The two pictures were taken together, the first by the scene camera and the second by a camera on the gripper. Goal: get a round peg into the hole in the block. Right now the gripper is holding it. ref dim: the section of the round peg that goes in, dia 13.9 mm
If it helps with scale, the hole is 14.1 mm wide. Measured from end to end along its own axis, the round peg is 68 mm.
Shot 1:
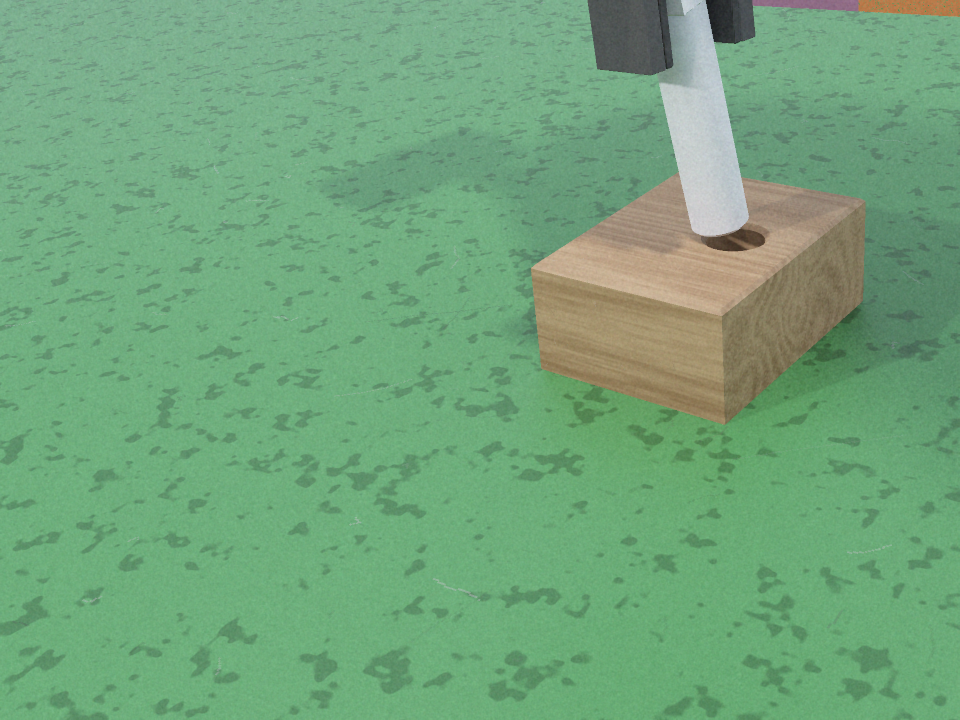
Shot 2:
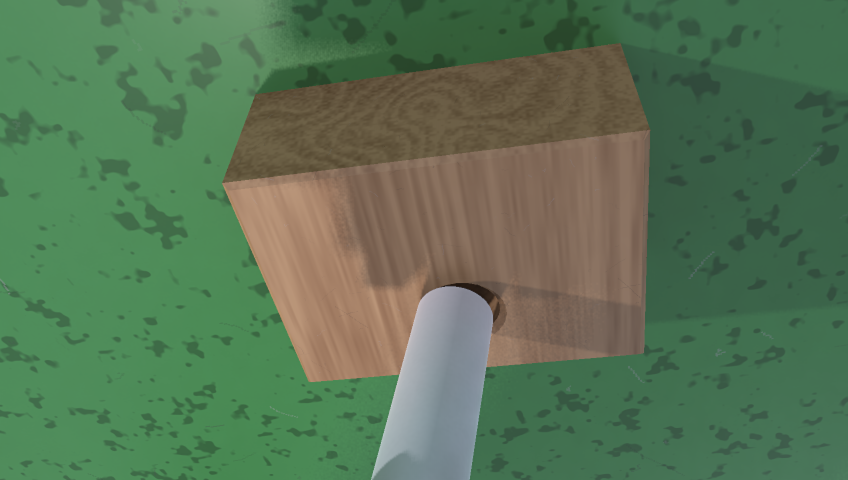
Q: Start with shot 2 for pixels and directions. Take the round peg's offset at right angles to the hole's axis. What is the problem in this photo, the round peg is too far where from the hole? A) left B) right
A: A
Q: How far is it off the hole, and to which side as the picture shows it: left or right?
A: 1 mm to the left
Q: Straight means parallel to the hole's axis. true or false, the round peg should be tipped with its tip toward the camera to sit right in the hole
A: true
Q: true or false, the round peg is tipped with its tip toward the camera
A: false
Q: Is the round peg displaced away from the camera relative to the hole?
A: No
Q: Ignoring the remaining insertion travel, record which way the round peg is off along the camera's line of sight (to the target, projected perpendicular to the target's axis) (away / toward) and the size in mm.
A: Toward, 3 mm
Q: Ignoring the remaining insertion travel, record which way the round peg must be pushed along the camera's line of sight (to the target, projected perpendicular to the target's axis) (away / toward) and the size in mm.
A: Away, 3 mm
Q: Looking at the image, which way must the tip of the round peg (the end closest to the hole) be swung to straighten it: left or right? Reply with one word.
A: left
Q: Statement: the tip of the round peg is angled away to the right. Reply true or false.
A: true
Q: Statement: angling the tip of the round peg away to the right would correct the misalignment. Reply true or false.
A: false
